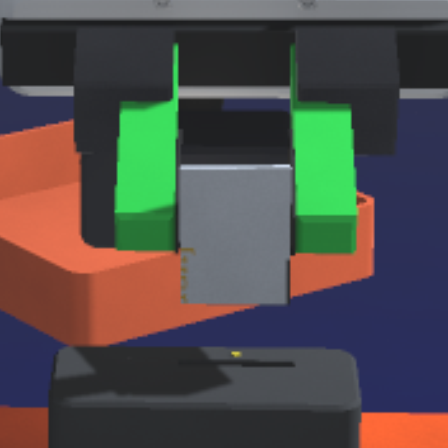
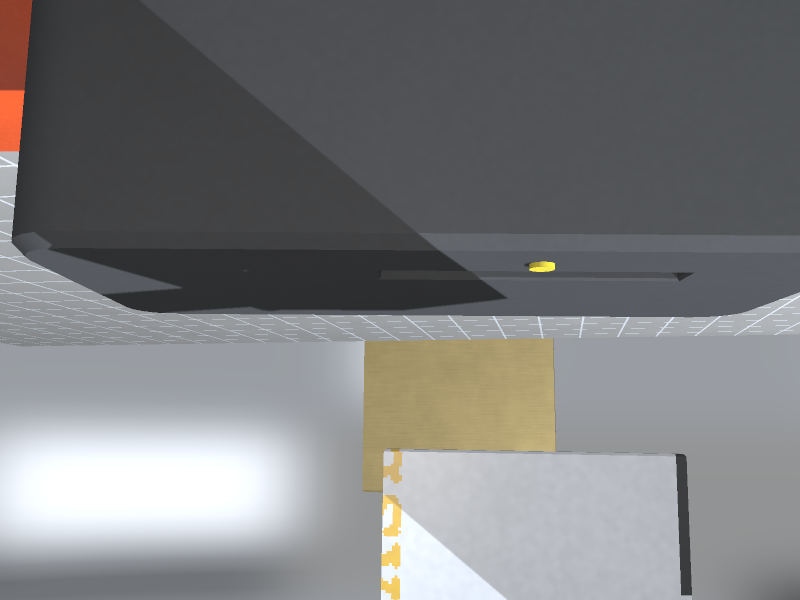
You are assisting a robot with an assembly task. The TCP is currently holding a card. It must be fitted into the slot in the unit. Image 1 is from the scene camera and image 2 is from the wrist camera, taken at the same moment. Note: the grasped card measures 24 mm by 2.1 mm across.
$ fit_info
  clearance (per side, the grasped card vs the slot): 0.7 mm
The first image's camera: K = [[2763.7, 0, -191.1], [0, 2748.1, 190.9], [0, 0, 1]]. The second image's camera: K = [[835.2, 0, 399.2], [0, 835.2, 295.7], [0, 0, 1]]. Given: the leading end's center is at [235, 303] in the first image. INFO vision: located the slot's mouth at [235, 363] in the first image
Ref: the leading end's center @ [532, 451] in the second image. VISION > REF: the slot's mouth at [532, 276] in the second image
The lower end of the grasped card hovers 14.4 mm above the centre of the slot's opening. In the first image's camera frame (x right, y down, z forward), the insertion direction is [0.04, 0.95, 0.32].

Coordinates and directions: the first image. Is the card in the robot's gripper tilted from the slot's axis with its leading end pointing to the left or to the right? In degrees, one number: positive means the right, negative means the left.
1
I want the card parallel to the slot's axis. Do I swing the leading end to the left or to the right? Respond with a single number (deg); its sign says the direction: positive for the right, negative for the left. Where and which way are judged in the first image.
-1
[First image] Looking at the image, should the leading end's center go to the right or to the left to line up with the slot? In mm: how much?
0 mm
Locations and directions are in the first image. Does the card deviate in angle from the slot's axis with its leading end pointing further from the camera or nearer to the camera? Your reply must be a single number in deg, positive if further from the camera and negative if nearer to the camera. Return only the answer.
0
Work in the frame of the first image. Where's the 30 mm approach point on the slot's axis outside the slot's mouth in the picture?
[237, 237]
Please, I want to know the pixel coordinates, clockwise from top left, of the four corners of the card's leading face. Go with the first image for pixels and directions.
[180, 301], [290, 301], [290, 304], [180, 304]
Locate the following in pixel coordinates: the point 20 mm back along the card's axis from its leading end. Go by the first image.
[235, 218]
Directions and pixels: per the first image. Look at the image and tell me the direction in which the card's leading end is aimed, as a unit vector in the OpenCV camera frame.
[0.05, 0.95, 0.32]
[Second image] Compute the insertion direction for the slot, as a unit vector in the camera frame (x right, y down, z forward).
[0.01, -0.99, 0.17]
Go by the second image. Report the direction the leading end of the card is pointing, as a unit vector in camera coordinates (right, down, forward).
[0.02, -0.99, 0.17]
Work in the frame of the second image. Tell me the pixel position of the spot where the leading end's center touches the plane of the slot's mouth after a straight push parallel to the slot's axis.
[529, 275]
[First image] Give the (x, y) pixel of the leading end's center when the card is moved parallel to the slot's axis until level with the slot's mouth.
[234, 362]
